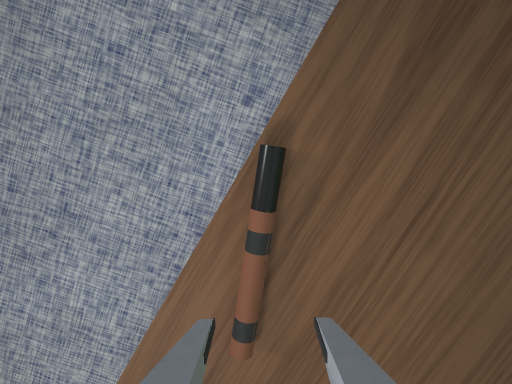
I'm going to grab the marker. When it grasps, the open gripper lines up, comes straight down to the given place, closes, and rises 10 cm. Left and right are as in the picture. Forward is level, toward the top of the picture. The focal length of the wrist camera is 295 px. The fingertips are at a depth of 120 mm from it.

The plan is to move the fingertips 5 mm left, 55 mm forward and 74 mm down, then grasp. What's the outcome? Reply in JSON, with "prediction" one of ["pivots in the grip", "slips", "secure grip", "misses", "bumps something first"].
{"prediction": "secure grip"}

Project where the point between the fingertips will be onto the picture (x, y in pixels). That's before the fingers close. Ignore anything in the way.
(254, 171)
